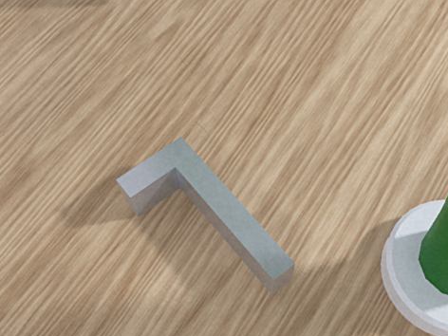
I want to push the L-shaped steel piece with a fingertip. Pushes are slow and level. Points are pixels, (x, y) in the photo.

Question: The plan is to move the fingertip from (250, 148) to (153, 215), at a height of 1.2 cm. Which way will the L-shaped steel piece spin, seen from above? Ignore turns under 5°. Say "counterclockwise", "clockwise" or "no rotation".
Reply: counterclockwise
